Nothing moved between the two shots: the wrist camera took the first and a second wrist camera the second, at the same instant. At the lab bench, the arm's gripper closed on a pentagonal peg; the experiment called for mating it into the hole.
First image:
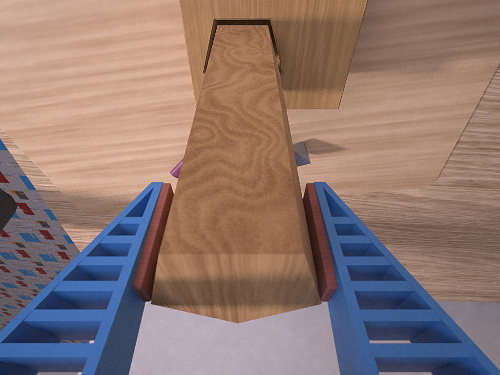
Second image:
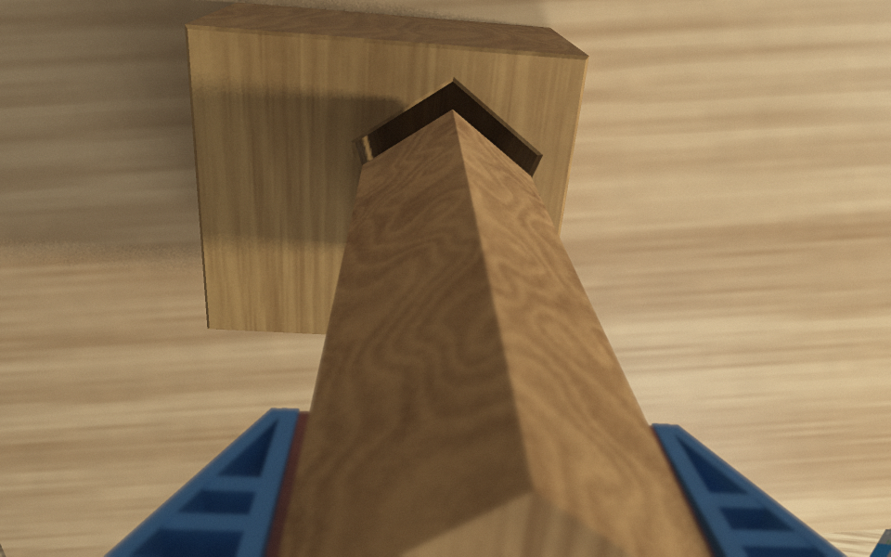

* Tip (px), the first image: [243, 60]
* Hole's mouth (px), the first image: [243, 59]
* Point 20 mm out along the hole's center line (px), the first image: [242, 75]
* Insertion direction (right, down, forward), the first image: [0.00, -0.72, 0.69]
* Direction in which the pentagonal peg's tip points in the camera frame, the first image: [0.00, -0.72, 0.69]
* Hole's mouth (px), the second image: [444, 178]
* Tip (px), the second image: [445, 196]
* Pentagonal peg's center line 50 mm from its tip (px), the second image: [456, 294]
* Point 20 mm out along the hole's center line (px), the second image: [448, 207]
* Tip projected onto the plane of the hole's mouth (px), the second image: [444, 186]
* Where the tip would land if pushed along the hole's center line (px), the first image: [243, 55]
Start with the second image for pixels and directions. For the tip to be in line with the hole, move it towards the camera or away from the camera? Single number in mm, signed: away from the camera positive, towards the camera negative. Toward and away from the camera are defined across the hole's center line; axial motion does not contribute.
-1.9
